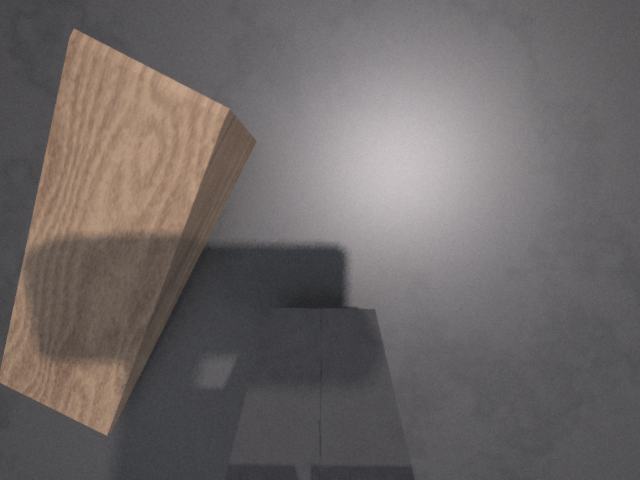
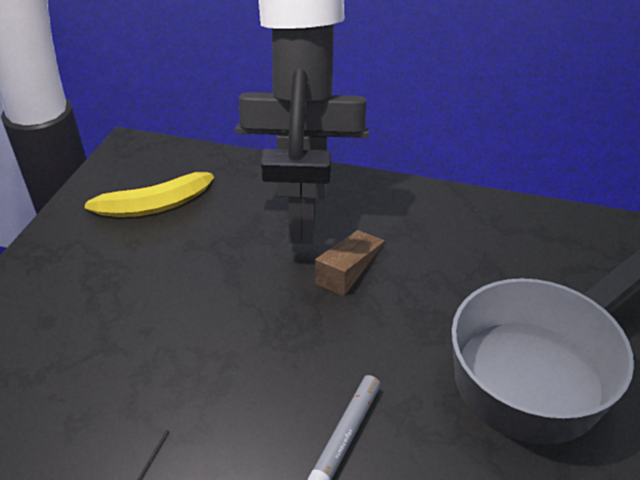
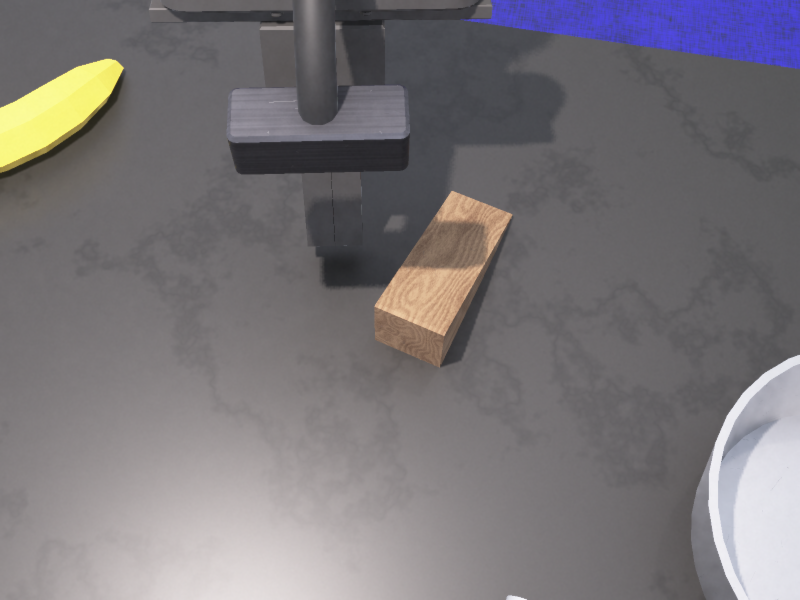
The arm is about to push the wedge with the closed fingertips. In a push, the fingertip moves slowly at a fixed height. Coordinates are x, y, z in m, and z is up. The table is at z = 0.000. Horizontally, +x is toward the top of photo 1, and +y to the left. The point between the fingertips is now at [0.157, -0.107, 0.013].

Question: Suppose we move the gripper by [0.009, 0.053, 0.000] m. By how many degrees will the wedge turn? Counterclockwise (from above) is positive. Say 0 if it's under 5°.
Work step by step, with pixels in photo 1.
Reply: The push goes from [321, 330] to [108, 292].
In photo 1, it goes mostly left.
The center of mass is at [130, 220].
The push's line passes below the center of mass.
Pushing left, below the center of mass, turns it clockwise.
Answer: -35
